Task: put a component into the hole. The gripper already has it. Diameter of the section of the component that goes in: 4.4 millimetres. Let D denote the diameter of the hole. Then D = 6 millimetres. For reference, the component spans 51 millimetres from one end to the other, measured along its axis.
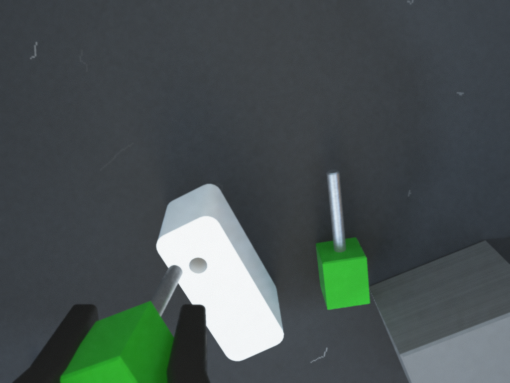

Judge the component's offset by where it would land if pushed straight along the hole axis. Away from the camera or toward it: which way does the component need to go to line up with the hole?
away

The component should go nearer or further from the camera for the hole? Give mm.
Further, 4.9 mm.

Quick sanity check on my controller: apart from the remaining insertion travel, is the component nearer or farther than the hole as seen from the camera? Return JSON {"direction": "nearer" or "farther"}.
{"direction": "nearer"}

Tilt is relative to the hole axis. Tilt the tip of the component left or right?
Left

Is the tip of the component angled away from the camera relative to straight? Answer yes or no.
no

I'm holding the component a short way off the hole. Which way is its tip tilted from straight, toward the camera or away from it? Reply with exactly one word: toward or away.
toward

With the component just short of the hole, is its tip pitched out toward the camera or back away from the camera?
Out toward the camera

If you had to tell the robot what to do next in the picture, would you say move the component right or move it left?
I'd say move it right.
